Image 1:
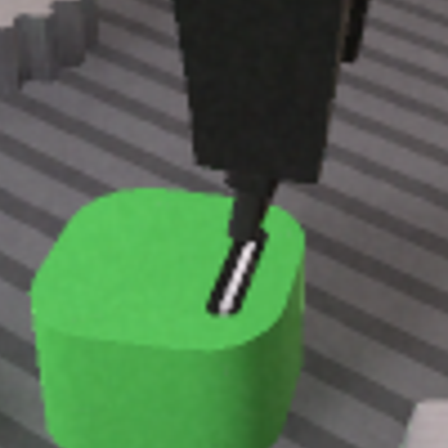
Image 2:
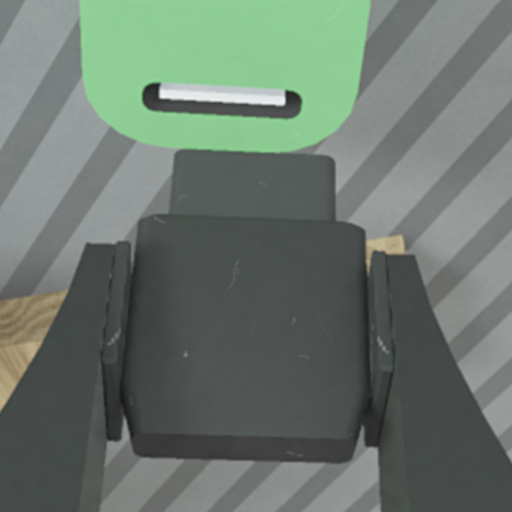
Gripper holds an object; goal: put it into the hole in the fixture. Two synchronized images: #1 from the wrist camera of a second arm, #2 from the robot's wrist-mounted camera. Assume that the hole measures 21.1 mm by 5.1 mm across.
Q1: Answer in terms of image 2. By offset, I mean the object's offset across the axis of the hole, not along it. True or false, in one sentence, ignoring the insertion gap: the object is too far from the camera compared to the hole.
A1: True, it is too far from the camera.
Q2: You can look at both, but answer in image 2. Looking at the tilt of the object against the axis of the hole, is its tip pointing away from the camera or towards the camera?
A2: Towards
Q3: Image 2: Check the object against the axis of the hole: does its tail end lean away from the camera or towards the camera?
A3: Away
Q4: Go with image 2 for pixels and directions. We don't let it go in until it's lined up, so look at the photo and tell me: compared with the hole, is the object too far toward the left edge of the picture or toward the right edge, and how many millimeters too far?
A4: Toward the right edge, 4.5 mm
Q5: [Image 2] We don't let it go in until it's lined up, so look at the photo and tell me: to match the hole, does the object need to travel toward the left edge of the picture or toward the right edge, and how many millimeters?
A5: Toward the left edge, 4.5 mm
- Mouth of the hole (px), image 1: [238, 269]
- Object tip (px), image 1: [255, 200]
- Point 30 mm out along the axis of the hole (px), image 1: [235, 99]
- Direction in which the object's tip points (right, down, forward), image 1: [-0.27, 0.82, 0.51]
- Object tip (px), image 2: [254, 161]
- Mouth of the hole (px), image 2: [222, 101]
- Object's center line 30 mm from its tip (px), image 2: [246, 371]
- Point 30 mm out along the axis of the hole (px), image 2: [213, 266]
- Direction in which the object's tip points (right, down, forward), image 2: [-0.01, -0.78, 0.62]
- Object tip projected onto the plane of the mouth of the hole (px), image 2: [255, 112]
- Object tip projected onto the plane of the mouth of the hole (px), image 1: [255, 252]
